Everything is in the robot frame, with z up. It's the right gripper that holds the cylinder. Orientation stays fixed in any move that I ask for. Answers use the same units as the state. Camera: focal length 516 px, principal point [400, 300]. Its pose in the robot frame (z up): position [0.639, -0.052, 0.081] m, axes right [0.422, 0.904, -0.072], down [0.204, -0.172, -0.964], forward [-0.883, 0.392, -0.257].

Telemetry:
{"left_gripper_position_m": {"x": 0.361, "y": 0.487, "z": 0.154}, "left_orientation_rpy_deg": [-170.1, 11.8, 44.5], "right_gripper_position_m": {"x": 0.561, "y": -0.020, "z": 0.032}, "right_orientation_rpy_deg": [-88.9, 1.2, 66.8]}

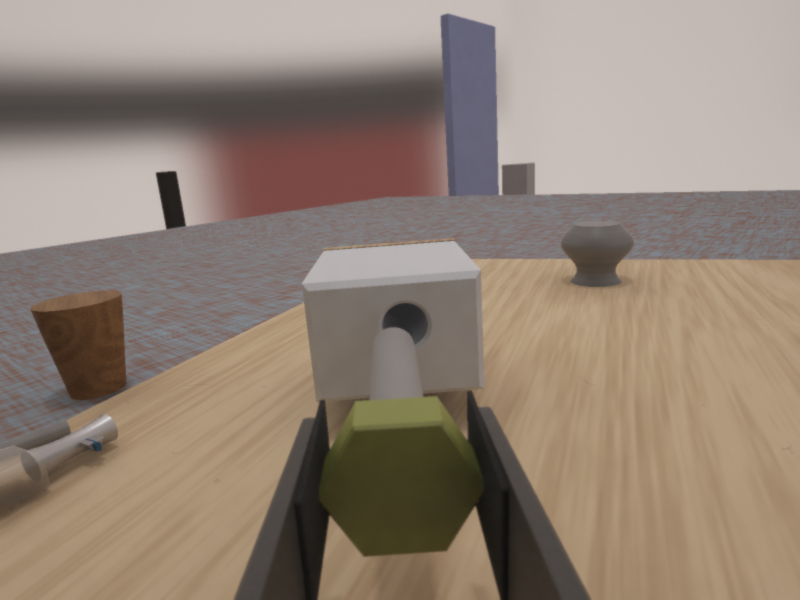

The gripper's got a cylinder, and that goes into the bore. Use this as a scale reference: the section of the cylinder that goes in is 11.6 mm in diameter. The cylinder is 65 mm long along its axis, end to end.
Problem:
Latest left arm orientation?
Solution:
[-170.1, 11.8, 44.5]

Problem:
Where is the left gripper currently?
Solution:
{"x": 0.361, "y": 0.487, "z": 0.154}

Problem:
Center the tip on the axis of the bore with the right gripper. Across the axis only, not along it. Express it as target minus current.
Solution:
{"x": 0.002, "y": 0.004, "z": 0.003}

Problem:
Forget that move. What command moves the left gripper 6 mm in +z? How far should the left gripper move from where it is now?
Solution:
{"x": 0.000, "y": 0.000, "z": 0.006}
